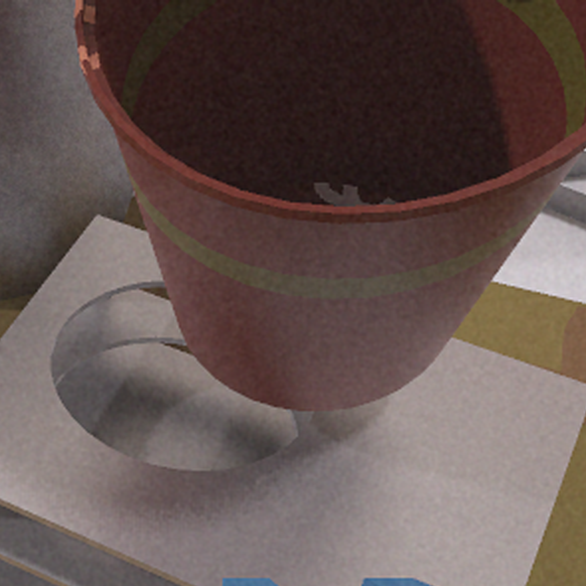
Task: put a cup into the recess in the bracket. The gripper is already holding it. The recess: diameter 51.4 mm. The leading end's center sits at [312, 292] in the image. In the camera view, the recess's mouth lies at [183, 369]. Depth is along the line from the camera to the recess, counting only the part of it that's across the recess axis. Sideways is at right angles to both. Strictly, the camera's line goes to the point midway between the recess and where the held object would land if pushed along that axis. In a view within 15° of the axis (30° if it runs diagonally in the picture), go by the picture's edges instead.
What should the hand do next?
Swing the cup's back end 6.1° right and 17.5° away from the camera, pivoting on its leading end. Move the cup 19.0 mm left and 7.9 mm toward the camera. Then slide it straight in.
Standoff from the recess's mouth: 18.8 mm
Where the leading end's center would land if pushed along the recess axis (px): [288, 365]
